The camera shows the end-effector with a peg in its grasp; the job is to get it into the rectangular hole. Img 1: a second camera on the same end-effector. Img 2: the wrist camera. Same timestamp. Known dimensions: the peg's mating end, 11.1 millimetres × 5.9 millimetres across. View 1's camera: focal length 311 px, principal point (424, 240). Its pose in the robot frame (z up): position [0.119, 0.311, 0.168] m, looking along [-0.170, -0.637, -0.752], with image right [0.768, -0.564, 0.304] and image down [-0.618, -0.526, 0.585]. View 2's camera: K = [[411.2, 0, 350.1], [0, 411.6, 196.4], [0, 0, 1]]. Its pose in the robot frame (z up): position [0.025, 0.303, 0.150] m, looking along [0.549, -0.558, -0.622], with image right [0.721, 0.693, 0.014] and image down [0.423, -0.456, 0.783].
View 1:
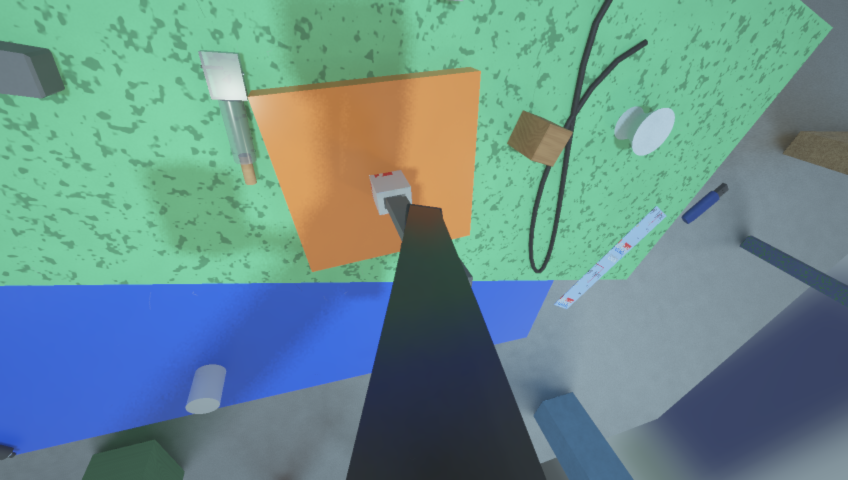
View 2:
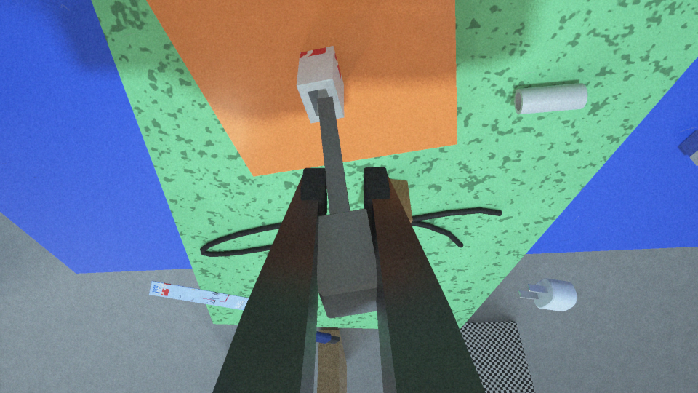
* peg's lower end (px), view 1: (396, 202)
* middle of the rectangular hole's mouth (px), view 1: (395, 201)
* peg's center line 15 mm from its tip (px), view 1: (402, 213)
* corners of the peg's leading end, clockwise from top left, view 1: (386, 197), (406, 196), (406, 206), (386, 207)
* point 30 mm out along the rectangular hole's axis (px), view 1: (409, 231)
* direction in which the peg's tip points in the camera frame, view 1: [-0.29, -0.50, 0.82]
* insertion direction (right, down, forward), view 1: [-0.30, -0.58, 0.75]
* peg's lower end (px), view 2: (326, 109)
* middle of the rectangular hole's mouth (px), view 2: (321, 102)
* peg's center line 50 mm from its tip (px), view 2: (340, 209)
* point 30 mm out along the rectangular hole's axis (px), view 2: (318, 157)
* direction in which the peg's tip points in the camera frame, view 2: [-0.12, -0.76, 0.64]
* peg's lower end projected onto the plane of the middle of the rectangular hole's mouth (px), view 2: (327, 100)
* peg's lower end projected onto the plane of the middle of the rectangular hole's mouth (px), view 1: (394, 197)
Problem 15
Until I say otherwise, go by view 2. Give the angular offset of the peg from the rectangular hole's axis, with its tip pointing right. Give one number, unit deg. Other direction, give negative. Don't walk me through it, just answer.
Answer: -5.8
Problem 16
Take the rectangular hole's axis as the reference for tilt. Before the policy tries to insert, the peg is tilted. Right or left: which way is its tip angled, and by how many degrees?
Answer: Left, 5.8 degrees
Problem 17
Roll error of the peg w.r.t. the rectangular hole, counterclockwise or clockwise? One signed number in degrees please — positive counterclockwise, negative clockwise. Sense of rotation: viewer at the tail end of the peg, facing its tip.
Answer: -6.2
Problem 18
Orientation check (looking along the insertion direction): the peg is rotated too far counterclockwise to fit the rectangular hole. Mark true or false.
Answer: False
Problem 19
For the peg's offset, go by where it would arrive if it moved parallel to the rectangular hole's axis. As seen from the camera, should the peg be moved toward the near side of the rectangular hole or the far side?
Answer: far
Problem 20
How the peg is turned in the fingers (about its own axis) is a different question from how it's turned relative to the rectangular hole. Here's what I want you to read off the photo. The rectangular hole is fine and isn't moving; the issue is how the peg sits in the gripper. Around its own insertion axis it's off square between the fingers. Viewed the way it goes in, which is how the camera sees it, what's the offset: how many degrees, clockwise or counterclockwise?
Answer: 6.0 degrees counterclockwise
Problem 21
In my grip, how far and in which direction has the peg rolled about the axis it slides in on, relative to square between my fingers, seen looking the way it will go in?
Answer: 6.0° counterclockwise
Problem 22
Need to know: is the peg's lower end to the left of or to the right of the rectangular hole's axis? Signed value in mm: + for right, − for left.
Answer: +2.4
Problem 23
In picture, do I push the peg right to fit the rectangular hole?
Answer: No
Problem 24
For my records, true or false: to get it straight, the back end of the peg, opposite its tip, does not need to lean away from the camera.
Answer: False
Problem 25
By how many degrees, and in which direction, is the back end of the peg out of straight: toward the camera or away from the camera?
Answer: 2.3°, toward the camera
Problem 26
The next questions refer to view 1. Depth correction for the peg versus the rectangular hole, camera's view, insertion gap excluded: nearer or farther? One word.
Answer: farther
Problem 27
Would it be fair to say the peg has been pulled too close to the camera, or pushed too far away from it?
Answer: pulled
